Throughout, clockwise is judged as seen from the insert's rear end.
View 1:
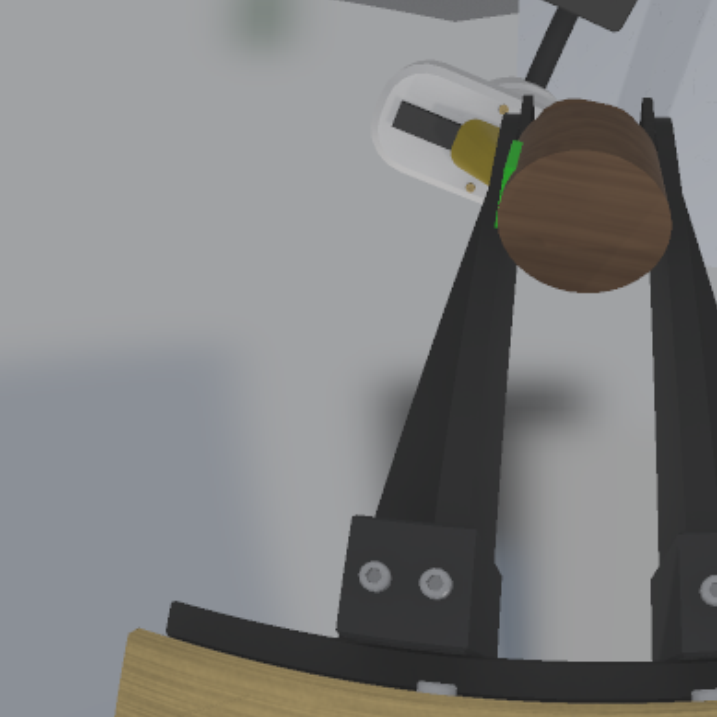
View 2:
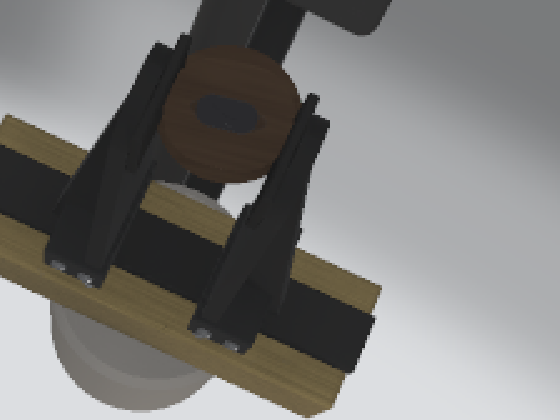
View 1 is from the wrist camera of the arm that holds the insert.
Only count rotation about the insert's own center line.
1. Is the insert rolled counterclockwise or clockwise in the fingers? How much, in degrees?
Clockwise, 11°
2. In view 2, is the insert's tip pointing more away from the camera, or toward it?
Toward
